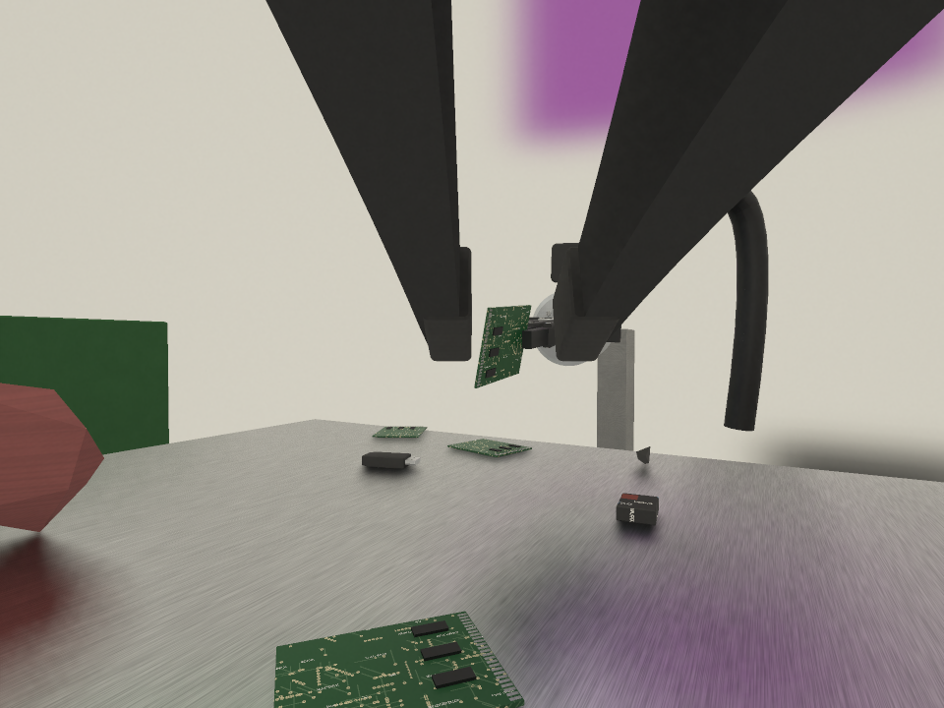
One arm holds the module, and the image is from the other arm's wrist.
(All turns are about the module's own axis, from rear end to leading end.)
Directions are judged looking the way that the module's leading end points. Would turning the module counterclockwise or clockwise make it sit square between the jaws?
clockwise
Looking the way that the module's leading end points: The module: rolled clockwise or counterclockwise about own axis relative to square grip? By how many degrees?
counterclockwise, 10°
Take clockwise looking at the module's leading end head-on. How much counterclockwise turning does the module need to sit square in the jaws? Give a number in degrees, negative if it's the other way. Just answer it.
10
